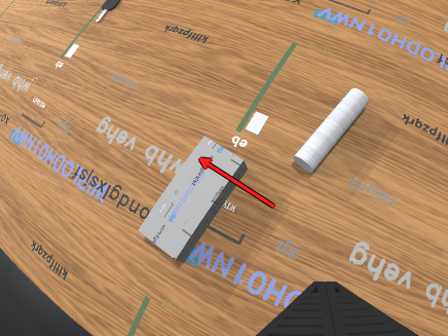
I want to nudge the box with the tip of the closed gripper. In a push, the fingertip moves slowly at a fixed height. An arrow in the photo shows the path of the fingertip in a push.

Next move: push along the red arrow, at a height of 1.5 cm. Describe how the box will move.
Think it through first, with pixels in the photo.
The push goes from (273, 205) to (201, 159).
In the photo, it goes mostly left.
The center of mass is at (193, 198).
The push's line passes above the center of mass.
Pushing left, above the center of mass, turns it counterclockwise.
Answer: It slides, and turns counterclockwise by about 40° (seen from above).
